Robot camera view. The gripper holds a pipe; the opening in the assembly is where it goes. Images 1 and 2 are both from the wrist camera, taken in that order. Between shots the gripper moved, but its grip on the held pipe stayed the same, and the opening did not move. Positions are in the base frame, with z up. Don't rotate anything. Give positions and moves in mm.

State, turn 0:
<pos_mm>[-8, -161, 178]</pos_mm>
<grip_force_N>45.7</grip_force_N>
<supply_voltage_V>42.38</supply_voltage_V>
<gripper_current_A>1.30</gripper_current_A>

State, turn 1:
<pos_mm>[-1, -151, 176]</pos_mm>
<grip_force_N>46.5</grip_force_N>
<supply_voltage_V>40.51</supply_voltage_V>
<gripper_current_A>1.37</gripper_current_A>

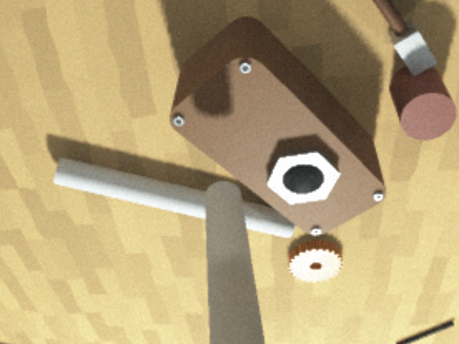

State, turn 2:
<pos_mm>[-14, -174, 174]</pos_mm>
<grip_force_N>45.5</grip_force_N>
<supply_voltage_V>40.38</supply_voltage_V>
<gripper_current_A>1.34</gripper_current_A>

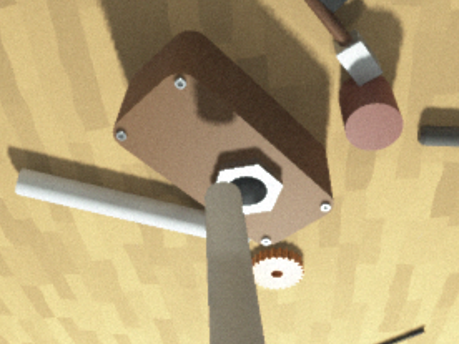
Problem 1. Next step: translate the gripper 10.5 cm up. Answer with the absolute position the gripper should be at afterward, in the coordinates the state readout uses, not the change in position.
[-14, -174, 279]
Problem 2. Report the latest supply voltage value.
40.38 V
